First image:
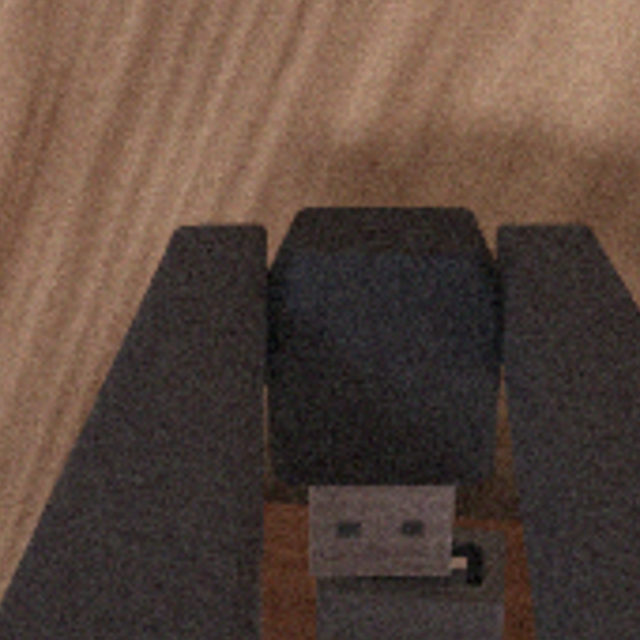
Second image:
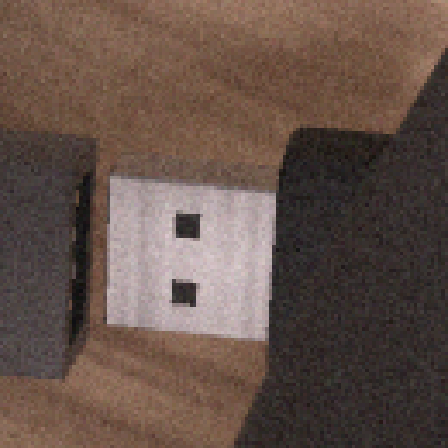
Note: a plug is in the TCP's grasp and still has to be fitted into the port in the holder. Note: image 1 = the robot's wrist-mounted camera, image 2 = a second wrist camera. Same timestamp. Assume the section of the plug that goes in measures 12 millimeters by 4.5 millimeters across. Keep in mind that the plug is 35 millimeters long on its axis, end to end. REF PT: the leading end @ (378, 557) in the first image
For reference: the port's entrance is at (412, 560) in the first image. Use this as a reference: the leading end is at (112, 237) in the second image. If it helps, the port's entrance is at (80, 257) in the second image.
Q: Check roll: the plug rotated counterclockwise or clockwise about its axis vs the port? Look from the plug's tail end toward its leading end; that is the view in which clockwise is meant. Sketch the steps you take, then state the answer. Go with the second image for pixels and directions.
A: Across its leading end, its midline runs from (110, 312) to (114, 160)
Matched to the port, that would run from (108, 315) to (117, 157)
So it's rolled about 6° counterclockwise
So: counterclockwise
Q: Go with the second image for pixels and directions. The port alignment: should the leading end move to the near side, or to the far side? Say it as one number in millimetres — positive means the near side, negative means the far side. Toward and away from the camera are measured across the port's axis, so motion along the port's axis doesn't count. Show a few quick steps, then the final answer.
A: The second image: leading end at (112, 237), port at (80, 257)
The first image: leading end at (378, 557), port at (412, 560)
Let g be the gap along the axis, d the offset away from the second image's camera, and s the offset downward in the second image
s ≈ -1.6 mm
In the second image it looks 2.0 mm out along the axis: 0.98 g + 0.19 d = 2.0
In the first image it looks 0.1 mm out along the axis: 0.7 g + 0.66 d - 0.27 s = 0.1
Solving: g = 2.7 mm, d = -3.4 mm
So: -3.4
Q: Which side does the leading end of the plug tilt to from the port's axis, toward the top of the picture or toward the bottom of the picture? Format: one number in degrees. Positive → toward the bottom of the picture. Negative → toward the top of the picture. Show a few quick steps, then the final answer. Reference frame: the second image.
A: Leading end at (112, 237)
10 mm back along its center line: (252, 252)
If it were straight, that would be at (252, 250)
The difference has a component of 1.5 px toward the bottom of the picture
At about 14.03 px/mm, that's 1.5 / 14.03 = 0.1 mm
Its tail end leans asin(0.1 / 10) = 1° that way, so its leading end points toward the top of the picture
So: -1
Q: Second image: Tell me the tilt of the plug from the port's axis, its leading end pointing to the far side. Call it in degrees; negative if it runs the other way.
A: 1
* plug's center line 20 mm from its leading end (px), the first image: (382, 380)
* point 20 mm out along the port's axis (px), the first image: (418, 382)
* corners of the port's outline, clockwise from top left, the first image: (343, 534), (484, 545), (482, 587), (338, 575)
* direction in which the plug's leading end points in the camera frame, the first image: [0.00, 0.86, 0.51]
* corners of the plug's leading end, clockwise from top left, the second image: (122, 148), (117, 298), (103, 326), (107, 172)
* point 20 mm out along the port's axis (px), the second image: (352, 283)
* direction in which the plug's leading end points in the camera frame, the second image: [-0.99, -0.11, -0.01]
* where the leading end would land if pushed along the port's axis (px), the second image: (73, 233)
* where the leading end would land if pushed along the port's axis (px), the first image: (378, 581)
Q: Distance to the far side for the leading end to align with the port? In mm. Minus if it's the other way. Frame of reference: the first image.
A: 2.6
